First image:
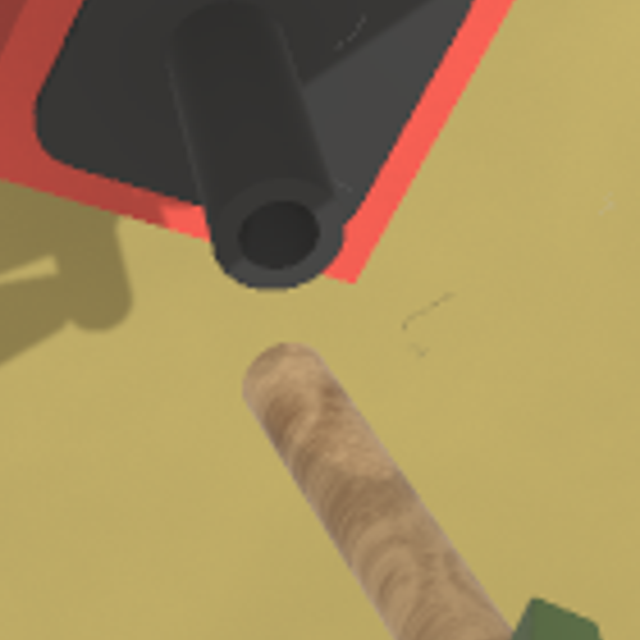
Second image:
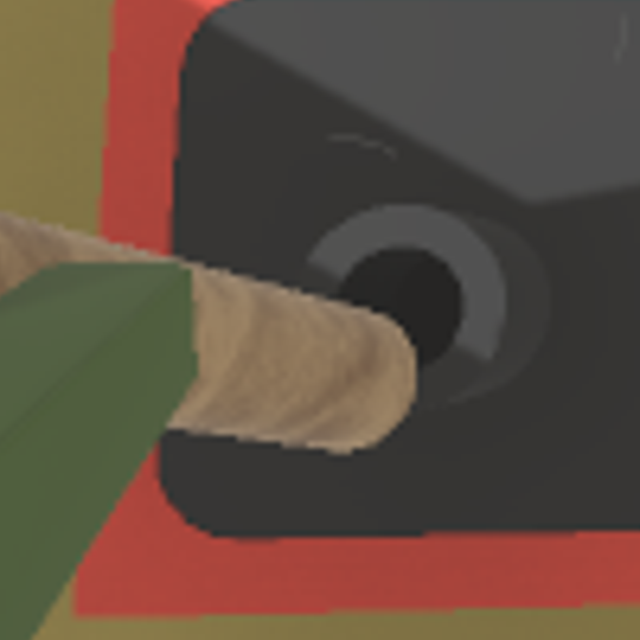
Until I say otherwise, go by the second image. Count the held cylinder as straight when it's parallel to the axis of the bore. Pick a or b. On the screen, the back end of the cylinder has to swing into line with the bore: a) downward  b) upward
a

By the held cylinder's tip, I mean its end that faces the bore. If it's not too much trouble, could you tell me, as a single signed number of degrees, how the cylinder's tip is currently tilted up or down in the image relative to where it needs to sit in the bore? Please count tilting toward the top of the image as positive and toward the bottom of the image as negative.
-5°

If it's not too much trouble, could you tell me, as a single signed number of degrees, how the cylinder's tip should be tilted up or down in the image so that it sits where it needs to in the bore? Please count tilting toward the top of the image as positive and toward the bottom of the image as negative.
+5°

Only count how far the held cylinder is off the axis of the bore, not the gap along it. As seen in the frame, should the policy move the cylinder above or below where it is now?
Above

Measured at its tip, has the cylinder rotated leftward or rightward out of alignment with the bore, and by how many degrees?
Rightward, 10°
